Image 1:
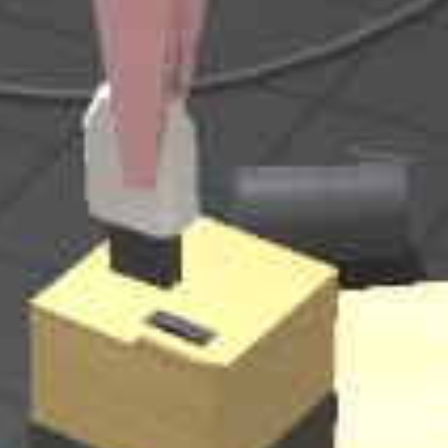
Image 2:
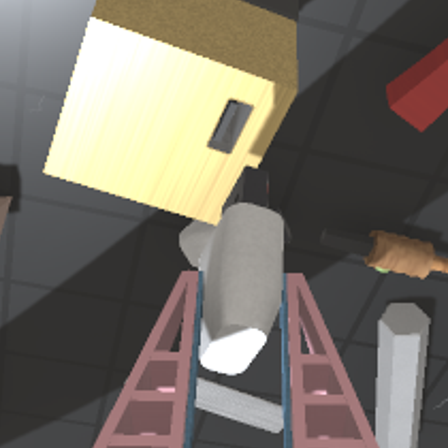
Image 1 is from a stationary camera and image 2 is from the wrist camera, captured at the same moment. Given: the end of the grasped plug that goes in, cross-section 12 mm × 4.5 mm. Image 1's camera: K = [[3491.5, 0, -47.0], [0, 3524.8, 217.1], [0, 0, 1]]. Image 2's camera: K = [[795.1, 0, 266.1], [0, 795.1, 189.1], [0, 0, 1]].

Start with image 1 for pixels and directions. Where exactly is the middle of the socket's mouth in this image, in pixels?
[180, 328]

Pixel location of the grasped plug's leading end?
[146, 275]

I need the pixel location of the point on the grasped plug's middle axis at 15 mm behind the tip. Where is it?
[142, 197]

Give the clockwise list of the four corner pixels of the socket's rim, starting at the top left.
[142, 322], [158, 309], [218, 333], [202, 347]

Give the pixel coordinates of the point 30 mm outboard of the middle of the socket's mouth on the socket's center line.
[181, 176]

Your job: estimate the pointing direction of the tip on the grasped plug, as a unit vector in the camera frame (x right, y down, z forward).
[0.07, 0.85, 0.53]

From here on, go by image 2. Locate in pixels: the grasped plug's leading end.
[244, 189]

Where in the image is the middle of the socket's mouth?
[229, 126]

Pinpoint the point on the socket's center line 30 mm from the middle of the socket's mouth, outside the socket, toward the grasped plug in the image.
[220, 240]

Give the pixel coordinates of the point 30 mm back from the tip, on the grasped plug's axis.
[234, 325]

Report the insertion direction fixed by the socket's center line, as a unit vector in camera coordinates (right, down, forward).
[0.01, -0.66, 0.75]

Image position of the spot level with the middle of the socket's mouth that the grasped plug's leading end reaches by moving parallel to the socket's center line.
[246, 148]

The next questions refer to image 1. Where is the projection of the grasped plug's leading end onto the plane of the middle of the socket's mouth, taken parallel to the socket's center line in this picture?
[146, 334]

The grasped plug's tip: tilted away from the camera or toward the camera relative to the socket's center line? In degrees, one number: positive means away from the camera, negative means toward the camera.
-2

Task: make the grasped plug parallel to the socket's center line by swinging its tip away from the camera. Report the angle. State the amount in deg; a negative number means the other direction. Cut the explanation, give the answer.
+2

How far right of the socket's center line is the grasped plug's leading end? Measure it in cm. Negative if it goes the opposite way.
-0.6

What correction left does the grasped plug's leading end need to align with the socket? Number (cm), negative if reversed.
-0.6

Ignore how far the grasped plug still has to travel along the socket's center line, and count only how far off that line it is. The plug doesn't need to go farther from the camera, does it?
Yes, it does.

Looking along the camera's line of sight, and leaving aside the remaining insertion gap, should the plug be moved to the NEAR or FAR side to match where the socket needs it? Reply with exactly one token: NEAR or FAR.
FAR

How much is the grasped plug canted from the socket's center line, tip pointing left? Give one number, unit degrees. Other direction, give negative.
-2

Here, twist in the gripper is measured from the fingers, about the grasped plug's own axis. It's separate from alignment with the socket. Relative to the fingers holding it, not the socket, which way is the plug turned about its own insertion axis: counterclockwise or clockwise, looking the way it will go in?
Clockwise

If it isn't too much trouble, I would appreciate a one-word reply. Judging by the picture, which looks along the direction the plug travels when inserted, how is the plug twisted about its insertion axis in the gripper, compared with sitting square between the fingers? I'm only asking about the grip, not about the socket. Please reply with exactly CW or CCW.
CW

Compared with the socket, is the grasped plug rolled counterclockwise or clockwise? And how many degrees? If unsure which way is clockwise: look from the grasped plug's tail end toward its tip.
0°

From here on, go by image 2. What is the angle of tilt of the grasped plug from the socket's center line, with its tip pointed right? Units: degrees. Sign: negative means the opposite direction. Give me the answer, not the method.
+1

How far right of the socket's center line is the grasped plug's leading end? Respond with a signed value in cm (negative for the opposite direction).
+0.4

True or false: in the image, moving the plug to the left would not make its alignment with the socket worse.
True
